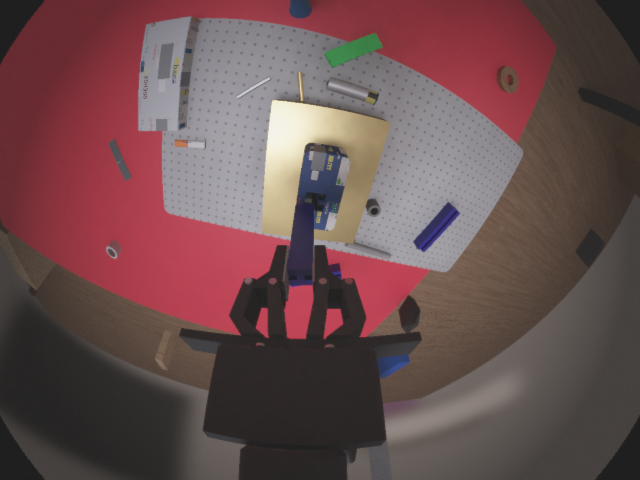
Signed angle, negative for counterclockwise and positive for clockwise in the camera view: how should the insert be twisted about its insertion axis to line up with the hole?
10°
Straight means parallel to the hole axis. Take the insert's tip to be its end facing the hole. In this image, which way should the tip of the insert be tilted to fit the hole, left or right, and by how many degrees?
Left, 2 degrees
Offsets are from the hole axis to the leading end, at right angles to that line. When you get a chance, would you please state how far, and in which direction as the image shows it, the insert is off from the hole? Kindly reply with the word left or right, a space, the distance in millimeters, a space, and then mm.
left 9 mm
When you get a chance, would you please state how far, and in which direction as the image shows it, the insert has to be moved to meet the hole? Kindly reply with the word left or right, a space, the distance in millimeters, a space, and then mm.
right 9 mm
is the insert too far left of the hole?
yes
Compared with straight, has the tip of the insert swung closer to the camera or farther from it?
closer
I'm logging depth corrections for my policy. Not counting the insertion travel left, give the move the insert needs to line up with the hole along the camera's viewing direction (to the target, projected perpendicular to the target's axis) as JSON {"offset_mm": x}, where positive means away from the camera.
{"offset_mm": -9}
